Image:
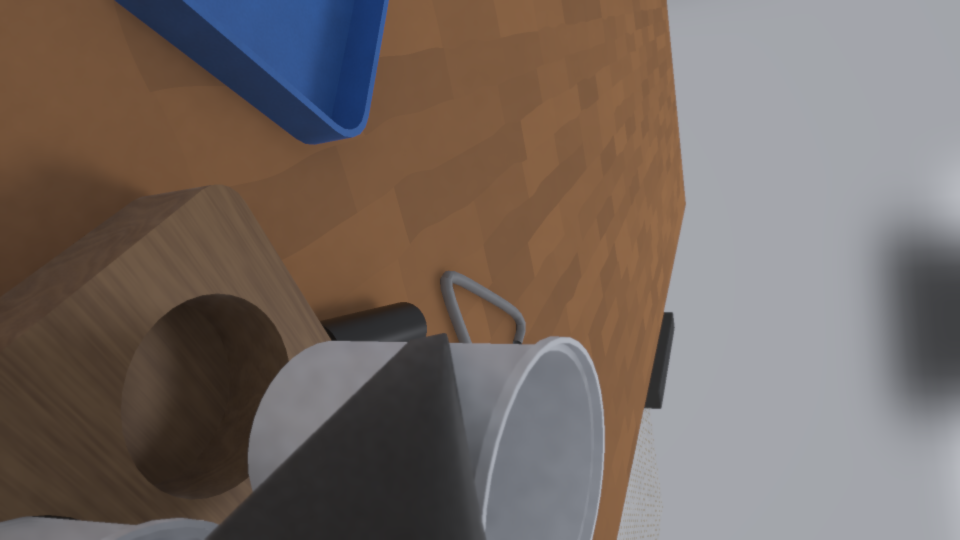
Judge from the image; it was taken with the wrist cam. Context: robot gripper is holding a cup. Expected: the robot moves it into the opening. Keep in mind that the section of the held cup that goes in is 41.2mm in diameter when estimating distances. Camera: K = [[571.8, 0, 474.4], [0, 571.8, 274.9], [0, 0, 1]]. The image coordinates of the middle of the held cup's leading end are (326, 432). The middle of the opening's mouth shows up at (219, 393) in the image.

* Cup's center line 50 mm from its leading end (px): (527, 479)
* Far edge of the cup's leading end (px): (383, 435)
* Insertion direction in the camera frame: [-0.90, 0.05, 0.43]
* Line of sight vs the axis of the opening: 41.0 deg
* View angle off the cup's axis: 46.8 deg
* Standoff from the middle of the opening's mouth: 22.6 mm
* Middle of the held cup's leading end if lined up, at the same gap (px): (295, 396)
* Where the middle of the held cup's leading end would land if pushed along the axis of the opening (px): (252, 426)

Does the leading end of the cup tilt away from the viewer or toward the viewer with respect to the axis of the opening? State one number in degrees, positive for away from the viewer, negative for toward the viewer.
4.5

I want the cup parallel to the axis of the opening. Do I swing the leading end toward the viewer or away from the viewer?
Toward

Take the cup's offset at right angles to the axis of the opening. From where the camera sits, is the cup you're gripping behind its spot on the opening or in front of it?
Behind

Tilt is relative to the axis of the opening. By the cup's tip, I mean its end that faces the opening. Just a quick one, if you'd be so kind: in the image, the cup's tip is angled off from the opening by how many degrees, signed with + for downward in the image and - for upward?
-5.9°

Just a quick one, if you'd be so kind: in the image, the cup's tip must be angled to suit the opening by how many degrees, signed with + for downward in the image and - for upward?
+5.9°
